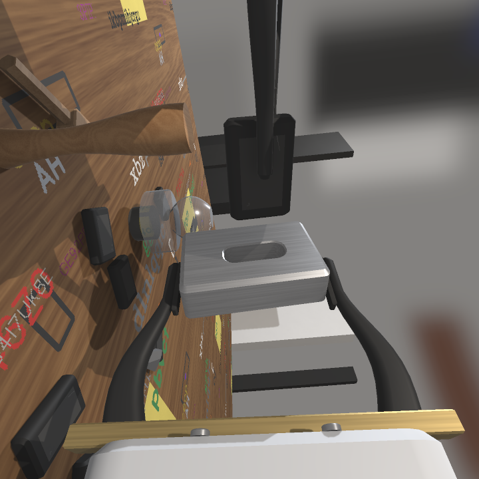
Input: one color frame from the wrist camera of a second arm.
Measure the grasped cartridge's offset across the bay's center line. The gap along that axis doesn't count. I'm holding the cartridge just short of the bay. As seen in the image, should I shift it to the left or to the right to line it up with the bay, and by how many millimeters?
To the left, 2.4 mm
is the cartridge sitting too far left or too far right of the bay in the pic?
too far right
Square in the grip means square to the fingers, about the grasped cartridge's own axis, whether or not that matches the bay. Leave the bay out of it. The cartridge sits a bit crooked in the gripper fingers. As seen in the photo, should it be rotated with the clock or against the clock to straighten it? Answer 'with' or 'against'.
with
